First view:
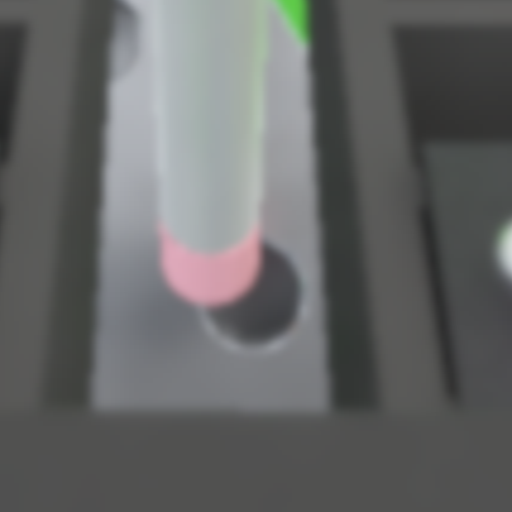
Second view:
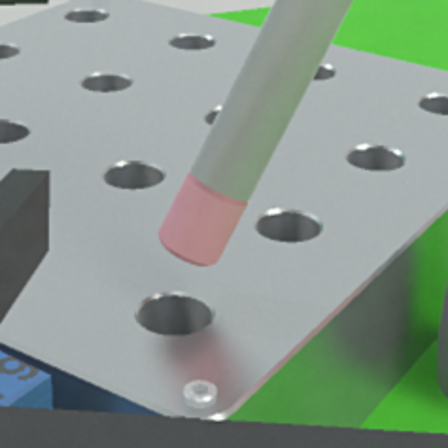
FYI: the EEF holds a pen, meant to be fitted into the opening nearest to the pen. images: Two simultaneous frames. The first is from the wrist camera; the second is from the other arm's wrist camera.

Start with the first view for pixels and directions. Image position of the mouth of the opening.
(252, 293)
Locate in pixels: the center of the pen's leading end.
(210, 262)
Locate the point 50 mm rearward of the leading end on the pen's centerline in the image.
(209, 30)
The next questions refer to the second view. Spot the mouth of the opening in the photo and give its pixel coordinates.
(174, 312)
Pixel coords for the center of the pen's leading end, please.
(185, 251)
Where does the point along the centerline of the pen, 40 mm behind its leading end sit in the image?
(296, 35)
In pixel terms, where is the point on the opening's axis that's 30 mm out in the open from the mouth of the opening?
(175, 144)
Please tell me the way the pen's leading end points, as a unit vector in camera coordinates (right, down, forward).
[-0.45, 0.87, 0.19]
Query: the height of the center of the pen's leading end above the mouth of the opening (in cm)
0.8 cm
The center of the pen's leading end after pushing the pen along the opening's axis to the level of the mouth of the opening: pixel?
(185, 293)
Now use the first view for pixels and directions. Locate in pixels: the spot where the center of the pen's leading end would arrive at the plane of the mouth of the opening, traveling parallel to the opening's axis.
(212, 260)
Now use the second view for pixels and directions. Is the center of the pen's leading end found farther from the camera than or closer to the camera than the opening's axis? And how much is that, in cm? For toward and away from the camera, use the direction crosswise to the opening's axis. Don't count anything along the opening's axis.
Farther, 0.6 cm
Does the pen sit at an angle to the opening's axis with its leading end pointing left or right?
Left
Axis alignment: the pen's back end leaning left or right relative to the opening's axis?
Right
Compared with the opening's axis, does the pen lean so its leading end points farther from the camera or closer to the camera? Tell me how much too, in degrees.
Closer, 9°
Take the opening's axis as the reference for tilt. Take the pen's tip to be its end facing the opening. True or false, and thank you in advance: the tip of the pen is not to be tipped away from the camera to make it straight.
False
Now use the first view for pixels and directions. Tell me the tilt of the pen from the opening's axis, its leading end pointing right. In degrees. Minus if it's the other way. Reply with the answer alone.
-2
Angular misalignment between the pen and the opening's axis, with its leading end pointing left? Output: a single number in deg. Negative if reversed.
+2
